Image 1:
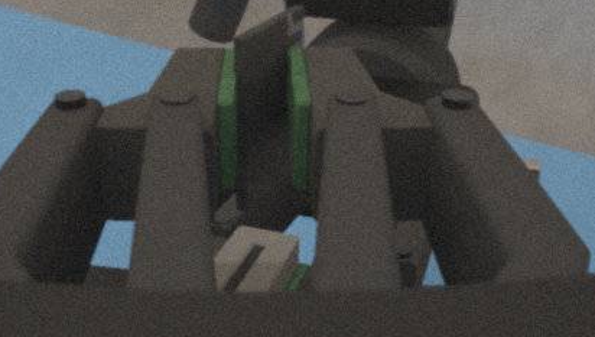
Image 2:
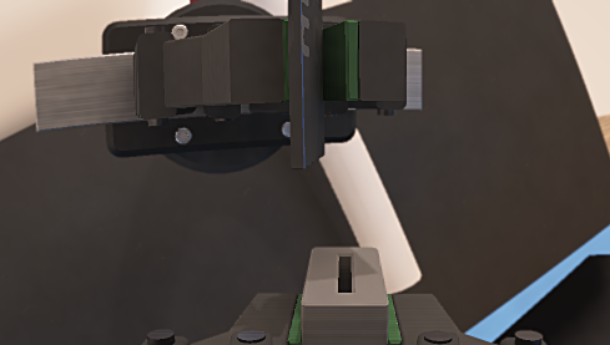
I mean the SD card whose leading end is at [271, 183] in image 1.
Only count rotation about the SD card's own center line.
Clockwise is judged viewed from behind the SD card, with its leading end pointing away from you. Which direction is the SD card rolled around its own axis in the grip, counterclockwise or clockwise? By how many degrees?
clockwise, 26°
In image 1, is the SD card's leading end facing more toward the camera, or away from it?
away
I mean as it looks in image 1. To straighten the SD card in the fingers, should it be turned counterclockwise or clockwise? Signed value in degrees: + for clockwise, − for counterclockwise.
-26
